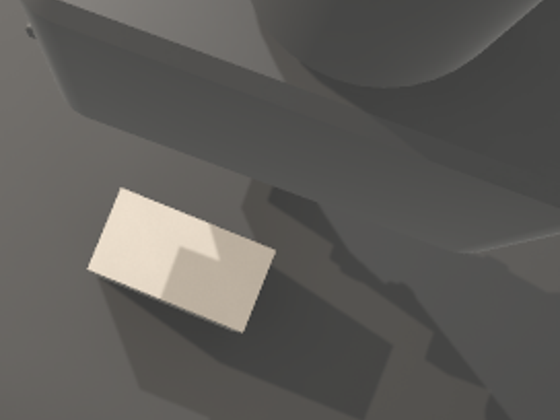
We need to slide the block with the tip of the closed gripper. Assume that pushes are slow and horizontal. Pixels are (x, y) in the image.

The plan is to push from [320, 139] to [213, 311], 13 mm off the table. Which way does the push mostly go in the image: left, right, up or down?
down

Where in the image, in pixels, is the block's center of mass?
[180, 263]

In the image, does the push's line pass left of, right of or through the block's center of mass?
Right of it

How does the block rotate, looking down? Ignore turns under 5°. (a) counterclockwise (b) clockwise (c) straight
b
